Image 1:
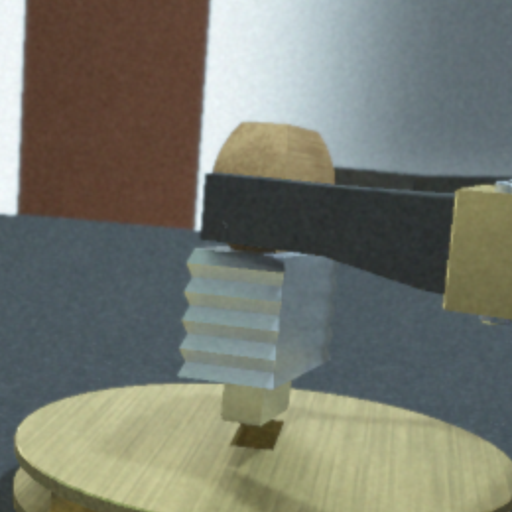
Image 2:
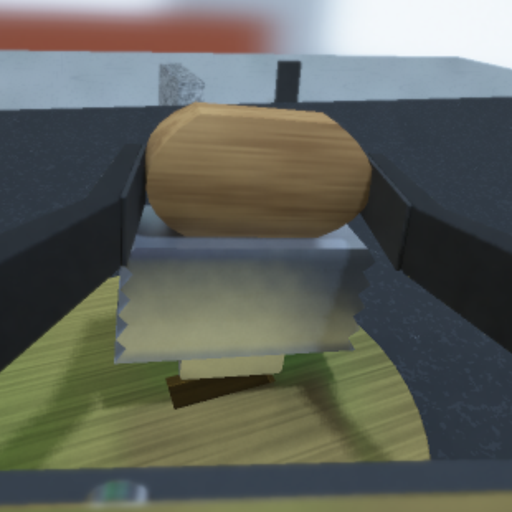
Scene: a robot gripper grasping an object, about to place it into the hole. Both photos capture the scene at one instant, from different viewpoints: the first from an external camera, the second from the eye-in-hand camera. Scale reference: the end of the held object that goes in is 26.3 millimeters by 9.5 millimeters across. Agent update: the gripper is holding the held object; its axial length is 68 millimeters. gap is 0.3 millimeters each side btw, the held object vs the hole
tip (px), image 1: [255, 415]
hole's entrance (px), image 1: [257, 432]
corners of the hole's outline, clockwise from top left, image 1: [244, 416], [284, 421], [273, 450], [228, 445]
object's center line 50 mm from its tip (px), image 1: [275, 203]
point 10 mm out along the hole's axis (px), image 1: [261, 391]
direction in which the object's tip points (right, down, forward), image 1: [-0.08, 0.99, 0.14]
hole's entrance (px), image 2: [220, 379]
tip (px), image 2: [228, 363]
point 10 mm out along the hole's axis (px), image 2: [222, 347]
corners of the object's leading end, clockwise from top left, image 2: [178, 352], [269, 348], [278, 373], [181, 379]
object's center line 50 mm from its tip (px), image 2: [255, 185]
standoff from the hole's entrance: 4 mm
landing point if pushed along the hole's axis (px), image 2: [227, 374]
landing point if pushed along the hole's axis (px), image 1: [254, 429]

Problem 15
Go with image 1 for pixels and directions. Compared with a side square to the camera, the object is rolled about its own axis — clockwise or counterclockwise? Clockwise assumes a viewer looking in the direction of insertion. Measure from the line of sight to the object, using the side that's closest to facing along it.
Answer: clockwise

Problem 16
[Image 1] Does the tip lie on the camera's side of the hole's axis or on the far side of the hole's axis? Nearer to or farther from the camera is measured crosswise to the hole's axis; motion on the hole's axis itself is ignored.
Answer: far side

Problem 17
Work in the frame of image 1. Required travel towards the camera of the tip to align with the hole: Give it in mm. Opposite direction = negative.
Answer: 2

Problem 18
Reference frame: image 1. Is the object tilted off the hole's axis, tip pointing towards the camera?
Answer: yes

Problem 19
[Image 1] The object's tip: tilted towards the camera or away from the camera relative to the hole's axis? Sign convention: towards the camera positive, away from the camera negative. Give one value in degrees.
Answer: 4

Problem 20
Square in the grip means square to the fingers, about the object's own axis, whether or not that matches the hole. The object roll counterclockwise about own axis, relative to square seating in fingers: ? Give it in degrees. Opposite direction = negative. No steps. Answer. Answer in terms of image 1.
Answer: 9

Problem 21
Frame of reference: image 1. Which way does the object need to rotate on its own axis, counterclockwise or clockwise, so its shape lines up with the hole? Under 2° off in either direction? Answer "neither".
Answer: counterclockwise

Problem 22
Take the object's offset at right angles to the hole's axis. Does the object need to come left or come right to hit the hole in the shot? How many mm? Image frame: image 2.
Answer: Left, 2 mm

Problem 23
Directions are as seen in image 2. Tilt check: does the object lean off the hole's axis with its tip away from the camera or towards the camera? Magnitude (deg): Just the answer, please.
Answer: towards, 1°

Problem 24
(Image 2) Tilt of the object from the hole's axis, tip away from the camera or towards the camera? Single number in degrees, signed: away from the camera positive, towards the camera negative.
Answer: -1
